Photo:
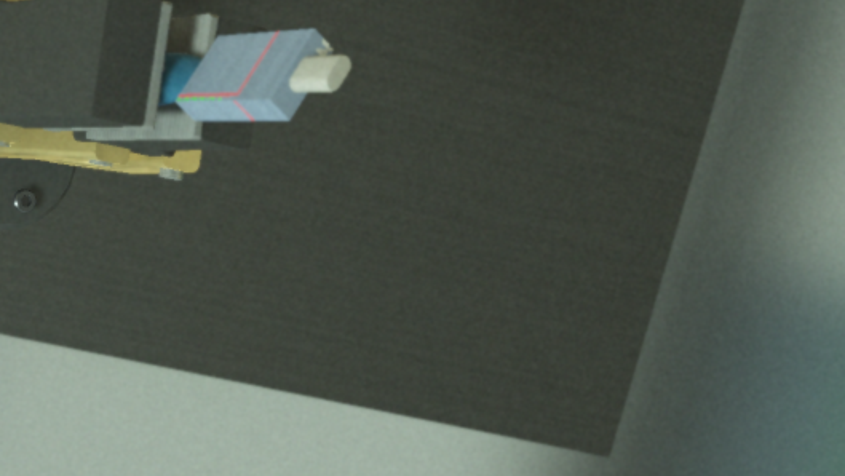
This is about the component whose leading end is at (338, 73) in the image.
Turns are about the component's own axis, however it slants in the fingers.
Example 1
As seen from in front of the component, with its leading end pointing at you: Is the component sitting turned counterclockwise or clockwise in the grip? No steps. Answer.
clockwise
